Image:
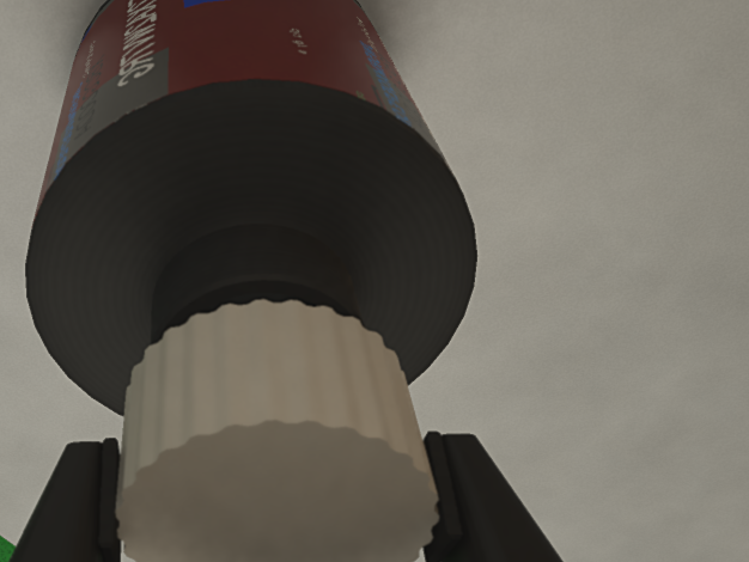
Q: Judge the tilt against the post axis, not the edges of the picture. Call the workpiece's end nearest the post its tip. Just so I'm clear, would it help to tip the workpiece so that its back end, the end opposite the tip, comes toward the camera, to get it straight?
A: Yes
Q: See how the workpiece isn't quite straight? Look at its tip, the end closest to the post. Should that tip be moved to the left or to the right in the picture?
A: Left
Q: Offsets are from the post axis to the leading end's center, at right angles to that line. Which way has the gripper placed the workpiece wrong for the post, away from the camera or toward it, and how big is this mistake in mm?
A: Toward the camera, 1.6 mm.
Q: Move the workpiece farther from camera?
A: Yes
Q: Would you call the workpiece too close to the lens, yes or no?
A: Yes
